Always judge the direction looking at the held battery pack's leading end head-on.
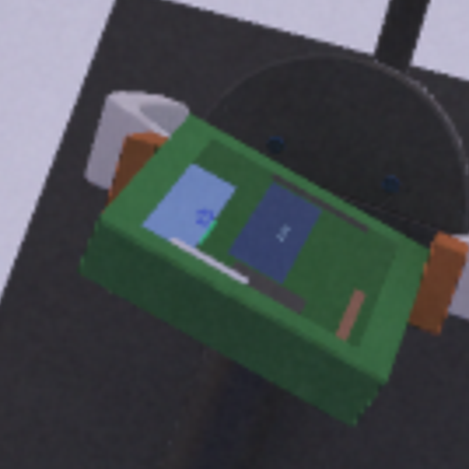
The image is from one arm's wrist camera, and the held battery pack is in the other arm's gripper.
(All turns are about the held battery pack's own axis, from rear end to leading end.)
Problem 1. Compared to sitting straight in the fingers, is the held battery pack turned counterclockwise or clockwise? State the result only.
clockwise

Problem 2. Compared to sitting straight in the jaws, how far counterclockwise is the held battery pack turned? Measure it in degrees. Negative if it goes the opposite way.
-12
